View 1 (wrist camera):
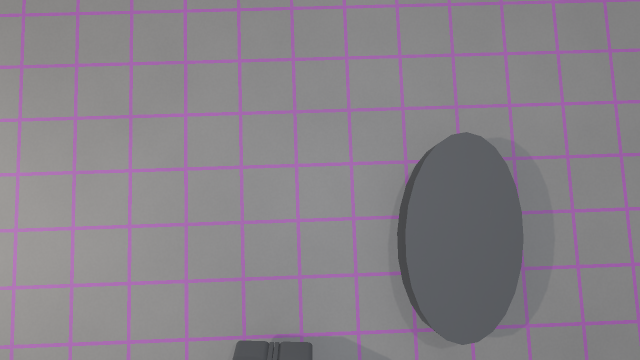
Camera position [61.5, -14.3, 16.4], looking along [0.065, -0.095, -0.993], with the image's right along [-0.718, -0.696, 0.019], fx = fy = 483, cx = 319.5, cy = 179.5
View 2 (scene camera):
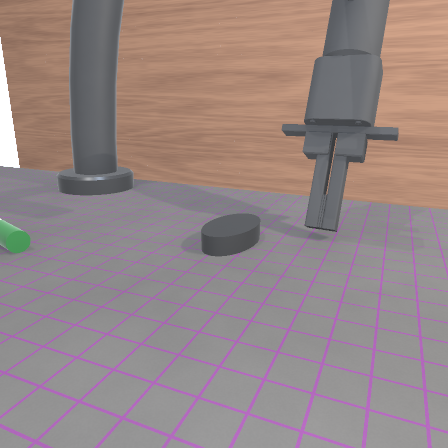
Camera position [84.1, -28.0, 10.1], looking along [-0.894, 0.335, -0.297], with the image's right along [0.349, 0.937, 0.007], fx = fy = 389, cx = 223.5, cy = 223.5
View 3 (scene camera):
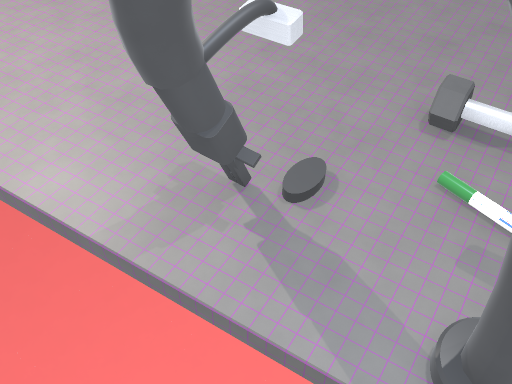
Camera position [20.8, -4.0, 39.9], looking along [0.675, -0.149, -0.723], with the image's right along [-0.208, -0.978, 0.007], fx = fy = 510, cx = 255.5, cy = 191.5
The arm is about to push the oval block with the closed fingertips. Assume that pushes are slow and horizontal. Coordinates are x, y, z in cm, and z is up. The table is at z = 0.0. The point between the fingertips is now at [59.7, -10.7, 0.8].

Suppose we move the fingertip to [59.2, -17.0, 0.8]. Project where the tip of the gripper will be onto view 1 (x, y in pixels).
[419, 225]

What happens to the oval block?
It slides, and turns clockwise by about 10° (seen from above).

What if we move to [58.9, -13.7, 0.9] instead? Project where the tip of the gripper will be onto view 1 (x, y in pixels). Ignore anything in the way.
[358, 307]

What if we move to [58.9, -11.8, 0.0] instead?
[316, 347]
